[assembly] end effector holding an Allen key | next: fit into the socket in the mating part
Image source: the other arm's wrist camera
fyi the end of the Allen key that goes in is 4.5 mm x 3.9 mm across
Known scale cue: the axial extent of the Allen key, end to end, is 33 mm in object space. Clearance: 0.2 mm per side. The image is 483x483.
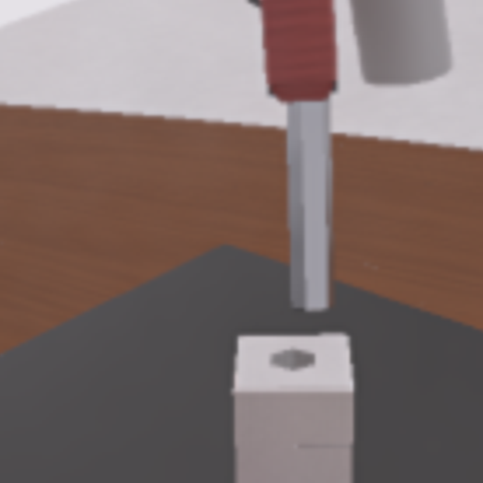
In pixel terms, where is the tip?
(313, 308)
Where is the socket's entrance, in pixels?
(293, 359)
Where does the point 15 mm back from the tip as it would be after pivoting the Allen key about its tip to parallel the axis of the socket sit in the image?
(312, 166)
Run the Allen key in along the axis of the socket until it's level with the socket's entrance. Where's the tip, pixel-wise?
(313, 330)
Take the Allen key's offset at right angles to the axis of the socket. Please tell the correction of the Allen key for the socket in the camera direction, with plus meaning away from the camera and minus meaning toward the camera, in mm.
-6.7 mm
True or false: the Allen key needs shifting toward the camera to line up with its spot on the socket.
True
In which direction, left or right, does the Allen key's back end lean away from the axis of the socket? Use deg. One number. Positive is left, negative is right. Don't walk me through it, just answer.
1
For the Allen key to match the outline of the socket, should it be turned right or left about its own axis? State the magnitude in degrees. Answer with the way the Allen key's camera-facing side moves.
Can't tell exactly from this view: somewhere between 12 degrees left and 26 degrees right. I'd look again from closer, or from another side.
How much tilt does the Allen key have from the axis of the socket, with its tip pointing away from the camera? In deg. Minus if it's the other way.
-16
